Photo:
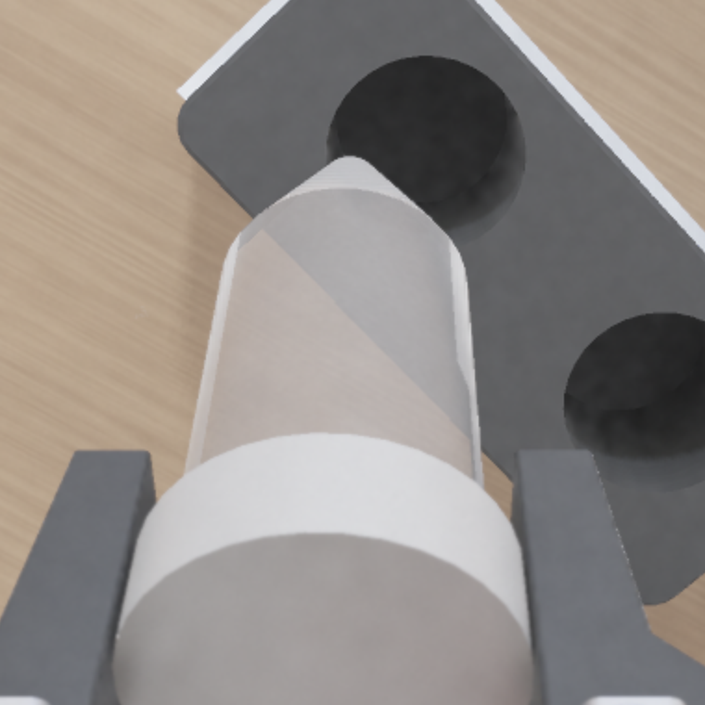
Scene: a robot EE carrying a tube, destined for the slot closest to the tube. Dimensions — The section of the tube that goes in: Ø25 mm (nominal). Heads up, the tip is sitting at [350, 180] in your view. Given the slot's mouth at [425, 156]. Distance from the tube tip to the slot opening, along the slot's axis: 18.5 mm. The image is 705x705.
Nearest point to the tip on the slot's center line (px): [429, 185]
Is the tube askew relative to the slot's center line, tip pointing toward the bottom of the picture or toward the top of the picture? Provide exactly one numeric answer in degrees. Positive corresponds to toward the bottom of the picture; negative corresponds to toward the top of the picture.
-19
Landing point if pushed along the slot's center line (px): [355, 151]
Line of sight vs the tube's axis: 31°
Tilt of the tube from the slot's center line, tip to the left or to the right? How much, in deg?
0°
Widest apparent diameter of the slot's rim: 200 px
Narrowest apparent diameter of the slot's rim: 196 px
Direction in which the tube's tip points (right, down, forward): [0.00, -0.55, 0.84]
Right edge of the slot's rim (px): [525, 156]
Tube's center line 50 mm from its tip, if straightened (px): [328, 304]
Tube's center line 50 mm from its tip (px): [334, 484]
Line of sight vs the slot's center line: 10°
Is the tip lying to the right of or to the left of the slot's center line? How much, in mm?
Left, 9 mm
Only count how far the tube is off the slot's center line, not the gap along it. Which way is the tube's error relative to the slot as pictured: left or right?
Left
